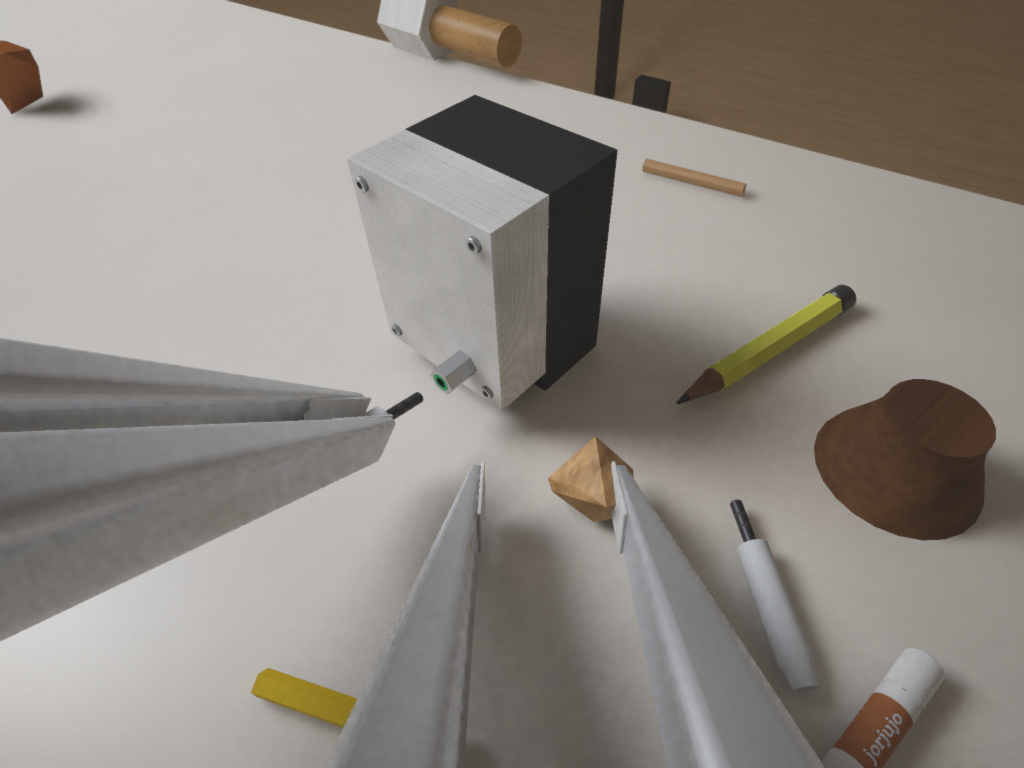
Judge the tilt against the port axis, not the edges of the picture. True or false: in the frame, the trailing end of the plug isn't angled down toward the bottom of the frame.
True

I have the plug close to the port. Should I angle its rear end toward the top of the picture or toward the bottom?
Bottom

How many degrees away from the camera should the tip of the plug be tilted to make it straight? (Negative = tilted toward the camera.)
-8°
